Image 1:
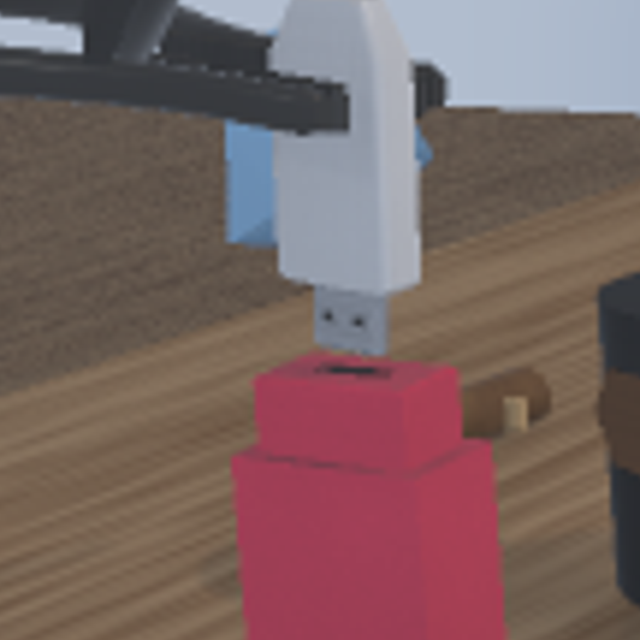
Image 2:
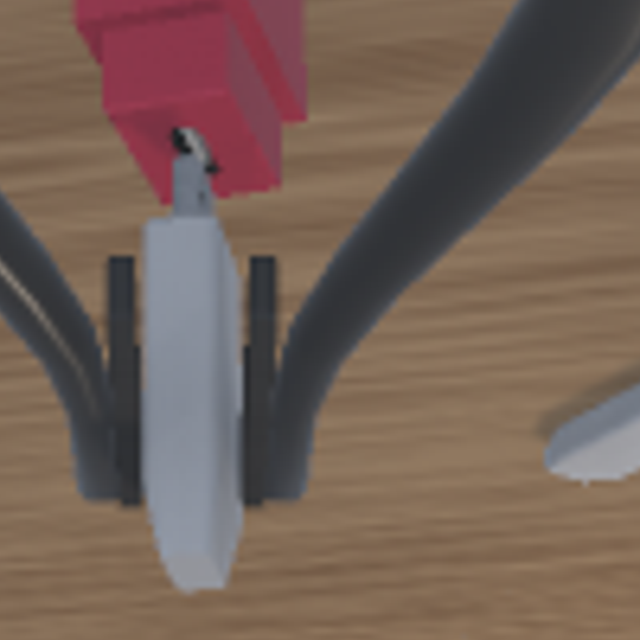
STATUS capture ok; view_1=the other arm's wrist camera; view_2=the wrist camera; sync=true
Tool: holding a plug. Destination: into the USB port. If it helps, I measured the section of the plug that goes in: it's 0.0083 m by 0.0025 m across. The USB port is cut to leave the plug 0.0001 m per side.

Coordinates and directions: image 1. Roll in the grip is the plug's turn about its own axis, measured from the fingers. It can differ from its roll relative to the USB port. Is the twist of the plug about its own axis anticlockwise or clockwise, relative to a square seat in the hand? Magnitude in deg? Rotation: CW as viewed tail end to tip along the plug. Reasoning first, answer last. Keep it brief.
Across its tip, its midline runs from [318, 341] to [385, 355]
Square in the fingers, that would run from [323, 340] to [380, 356]
So it's rolled about 10° anticlockwise
Answer: anticlockwise, 10°
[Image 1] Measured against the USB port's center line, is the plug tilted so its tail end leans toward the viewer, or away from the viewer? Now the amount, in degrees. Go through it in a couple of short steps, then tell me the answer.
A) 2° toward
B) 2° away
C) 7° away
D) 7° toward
If it were straight, the plug would be seen about 76° from end-on
It's seen about 74° from end-on
Its tail end leans 76 - 74 = 2° toward the viewer, so its tip points away from the viewer
Answer: A
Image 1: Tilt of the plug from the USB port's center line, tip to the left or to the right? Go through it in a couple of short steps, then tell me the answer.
Tip at [351, 348]
30 mm back along its center line: [339, 53]
If it were straight, that would be at [328, 52]
The difference has a component of 10.3 px to the right
At about 10.4 px/mm, that's 10.3 / 10.4 = 1.0 mm
Its tail end leans asin(1.0 / 30) = 2° that way, so its tip points to the left
Answer: left
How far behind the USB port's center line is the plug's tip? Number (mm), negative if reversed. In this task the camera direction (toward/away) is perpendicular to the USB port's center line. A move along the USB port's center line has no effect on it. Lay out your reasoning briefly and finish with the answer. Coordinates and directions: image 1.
Image 1: tip at [351, 348], USB port at [354, 370]
Image 2: tip at [193, 175], USB port at [194, 152]
Let g be the gap along the axis, d the offset away from image 1's camera, and s the offset to the right in image 1
s ≈ -0.1 mm
In image 1 it looks 2.2 mm out along the axis: 0.97 g + 0.25 d = 2.2
In image 2 it looks -0.1 mm across the axis (right is positive): 0.67 d + 0.74 s = -0.1
Solving: g = 2.3 mm, d = 0.0 mm
Answer: 0.0
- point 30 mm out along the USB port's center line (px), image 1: [331, 74]
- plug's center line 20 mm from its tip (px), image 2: [193, 391]
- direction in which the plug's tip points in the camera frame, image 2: [0.00, -0.93, 0.37]
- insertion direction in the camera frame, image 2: [0.00, -0.91, 0.42]
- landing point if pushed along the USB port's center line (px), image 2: [193, 152]
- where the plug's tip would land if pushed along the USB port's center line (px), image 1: [353, 370]
